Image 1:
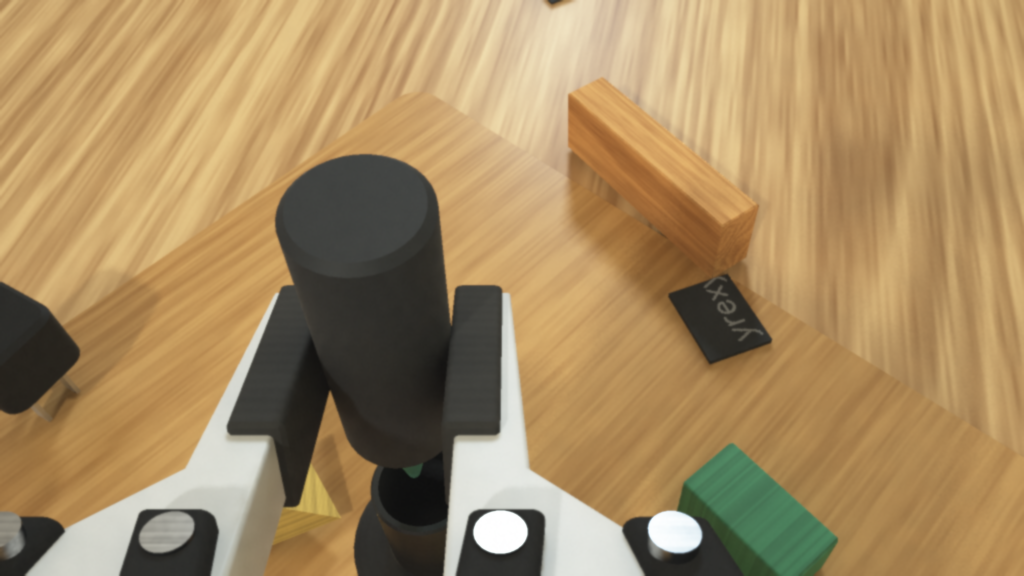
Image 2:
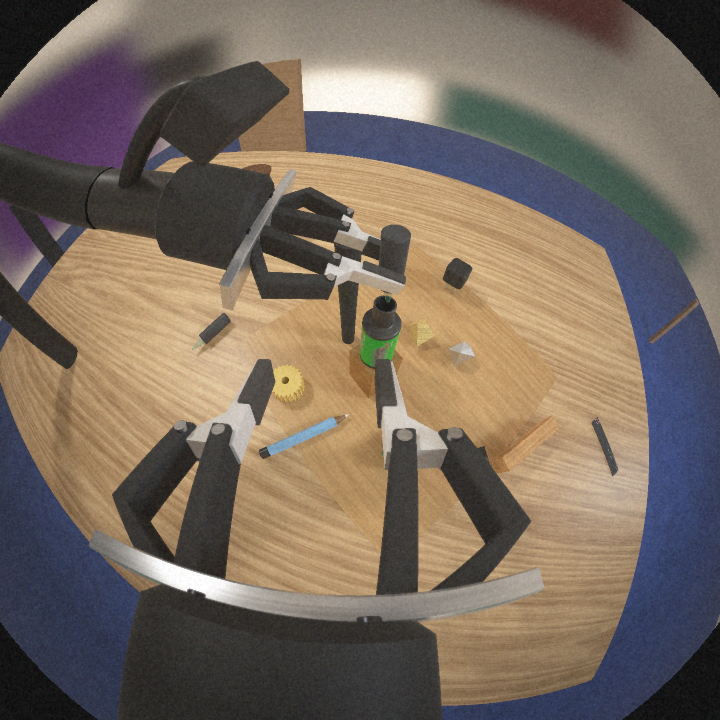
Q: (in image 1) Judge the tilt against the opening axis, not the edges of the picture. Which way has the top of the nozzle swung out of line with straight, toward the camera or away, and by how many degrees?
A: Toward the camera, 2.8°
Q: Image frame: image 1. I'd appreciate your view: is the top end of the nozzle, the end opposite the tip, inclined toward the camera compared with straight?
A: Yes
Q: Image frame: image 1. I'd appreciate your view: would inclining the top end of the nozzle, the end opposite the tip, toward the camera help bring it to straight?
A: No
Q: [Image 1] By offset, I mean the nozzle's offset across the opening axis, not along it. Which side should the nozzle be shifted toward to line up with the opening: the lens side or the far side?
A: the lens side
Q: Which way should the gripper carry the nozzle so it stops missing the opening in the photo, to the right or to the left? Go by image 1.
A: It should carry it to the right.
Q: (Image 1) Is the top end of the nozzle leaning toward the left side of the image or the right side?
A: Right side
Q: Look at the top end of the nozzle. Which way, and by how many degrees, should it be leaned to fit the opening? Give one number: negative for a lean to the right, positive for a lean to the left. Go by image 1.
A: +2.1°
